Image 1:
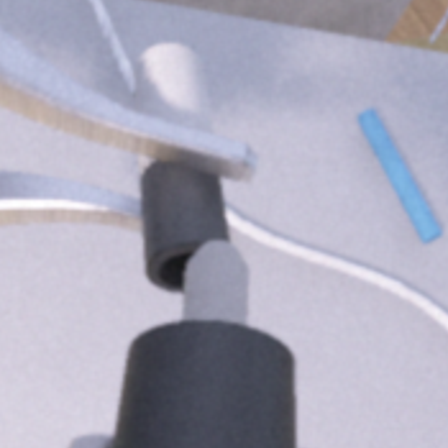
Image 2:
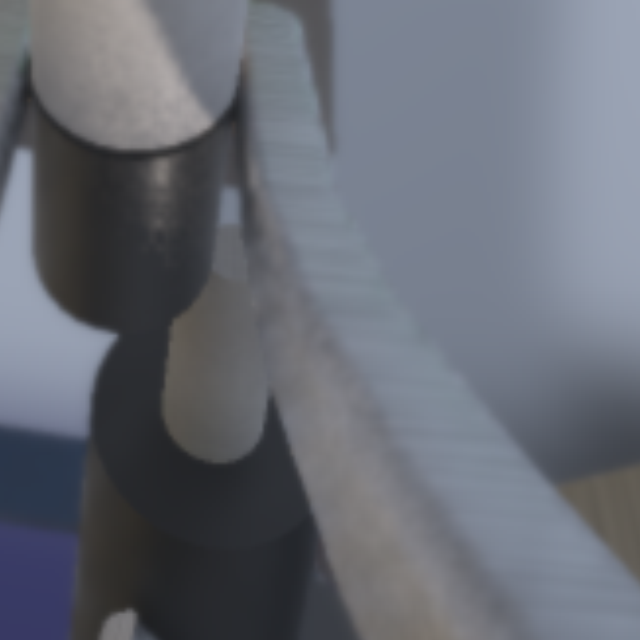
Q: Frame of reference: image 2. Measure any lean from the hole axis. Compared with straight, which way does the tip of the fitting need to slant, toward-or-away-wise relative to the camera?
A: Toward the camera
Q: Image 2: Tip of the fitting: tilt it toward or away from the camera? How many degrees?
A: Toward, 10°
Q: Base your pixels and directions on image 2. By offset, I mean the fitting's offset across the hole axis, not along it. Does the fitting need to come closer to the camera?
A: Yes.
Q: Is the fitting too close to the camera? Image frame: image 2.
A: No.
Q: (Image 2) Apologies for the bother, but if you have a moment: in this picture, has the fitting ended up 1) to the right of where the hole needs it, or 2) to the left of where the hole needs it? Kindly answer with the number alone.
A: 1
